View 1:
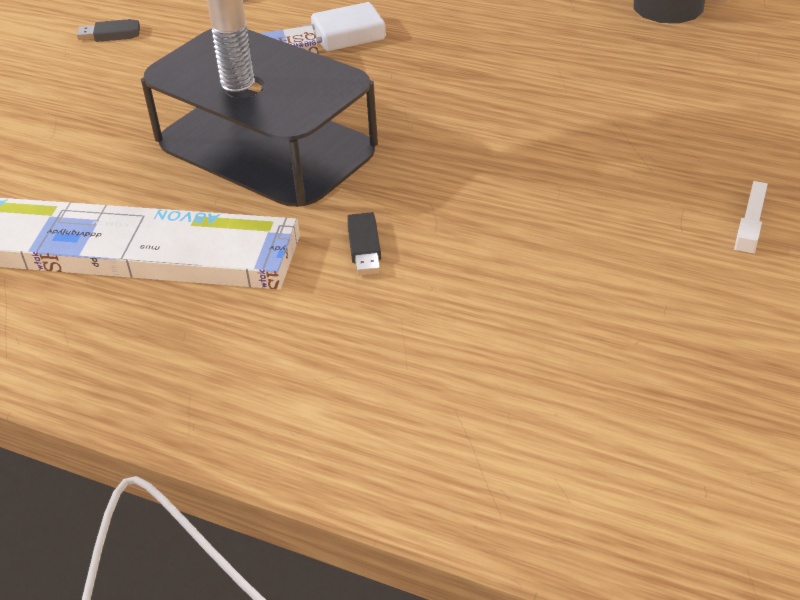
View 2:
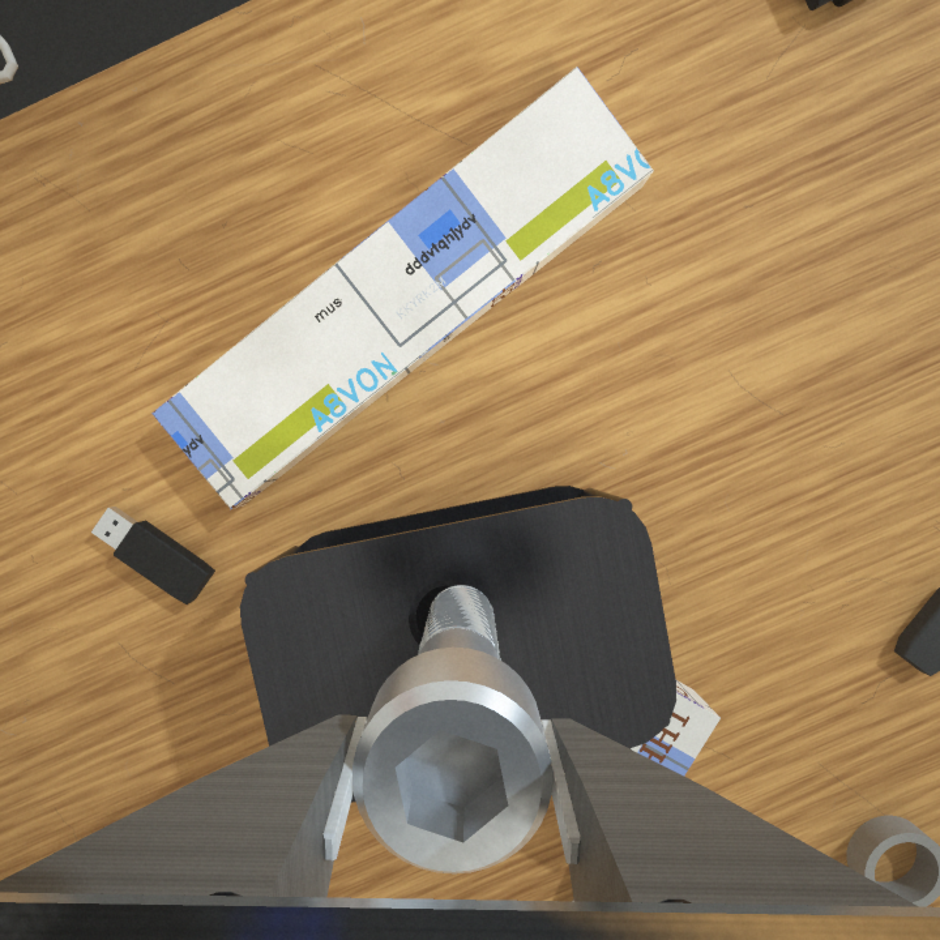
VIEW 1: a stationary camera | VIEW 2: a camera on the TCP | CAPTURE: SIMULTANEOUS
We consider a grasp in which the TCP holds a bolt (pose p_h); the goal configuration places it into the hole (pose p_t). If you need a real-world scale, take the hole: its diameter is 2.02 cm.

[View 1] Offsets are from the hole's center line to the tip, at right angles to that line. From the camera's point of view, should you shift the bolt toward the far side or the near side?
The near side

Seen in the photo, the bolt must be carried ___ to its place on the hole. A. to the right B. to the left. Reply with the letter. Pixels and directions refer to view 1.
A

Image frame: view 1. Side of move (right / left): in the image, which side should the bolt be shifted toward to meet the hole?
Right
